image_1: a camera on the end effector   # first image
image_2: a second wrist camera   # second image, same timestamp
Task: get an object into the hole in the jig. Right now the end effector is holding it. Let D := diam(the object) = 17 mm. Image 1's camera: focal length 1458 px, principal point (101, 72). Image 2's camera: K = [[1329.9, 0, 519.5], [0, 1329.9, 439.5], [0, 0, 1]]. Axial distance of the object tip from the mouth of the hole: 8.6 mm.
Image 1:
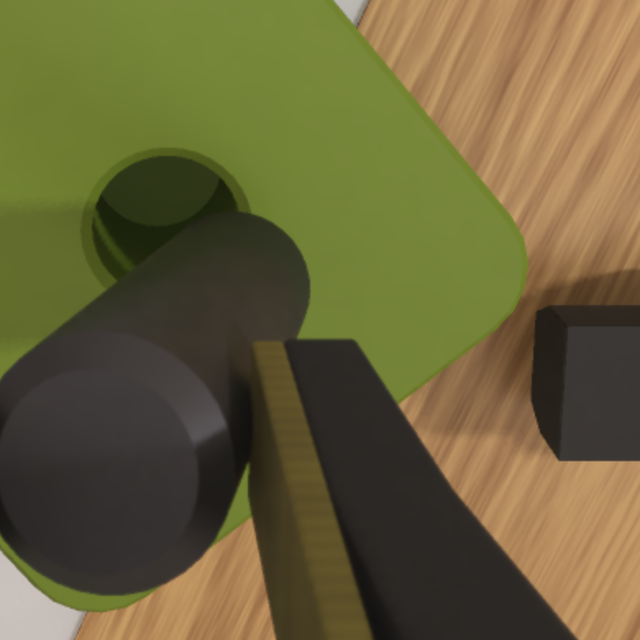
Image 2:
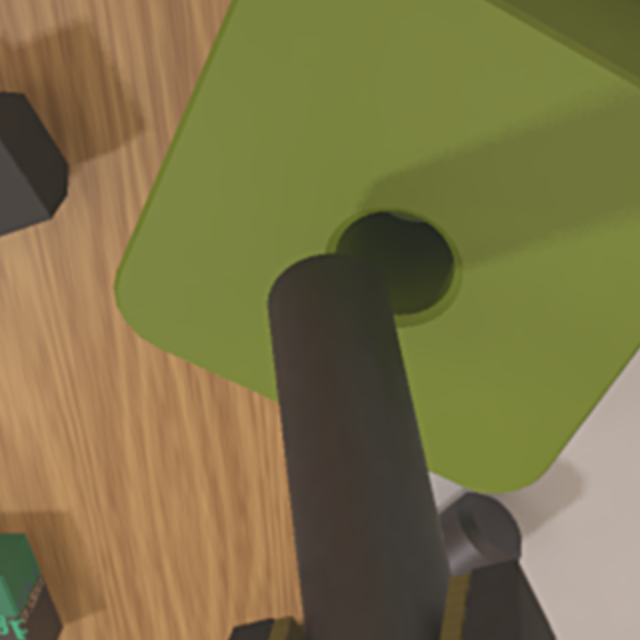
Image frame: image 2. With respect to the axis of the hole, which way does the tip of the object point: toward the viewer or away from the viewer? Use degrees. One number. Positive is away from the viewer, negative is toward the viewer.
-1

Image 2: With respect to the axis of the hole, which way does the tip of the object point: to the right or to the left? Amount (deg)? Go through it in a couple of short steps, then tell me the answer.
Tip at (327, 294)
50 mm back along its center line: (371, 557)
If it were straight, that would be at (251, 533)
The difference has a component of 122.2 px to the right
At about 8.95 px/mm, that's 122.2 / 8.95 = 13.7 mm
Its tail end leans asin(13.7 / 50) = 16° that way, so its tip points to the left
Answer: 16° left
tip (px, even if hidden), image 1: (236, 284)
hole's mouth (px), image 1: (166, 231)
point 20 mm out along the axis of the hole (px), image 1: (175, 289)
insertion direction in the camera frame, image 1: [0.00, -0.20, 0.98]
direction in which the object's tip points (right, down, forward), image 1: [0.21, -0.01, 0.98]
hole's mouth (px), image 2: (393, 269)
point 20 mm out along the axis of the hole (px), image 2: (374, 346)
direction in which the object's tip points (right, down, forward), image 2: [-0.20, -0.68, 0.71]
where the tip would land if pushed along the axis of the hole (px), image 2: (337, 263)
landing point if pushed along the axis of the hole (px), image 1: (229, 259)

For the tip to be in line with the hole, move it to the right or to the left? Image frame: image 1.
left

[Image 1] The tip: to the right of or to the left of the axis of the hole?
right
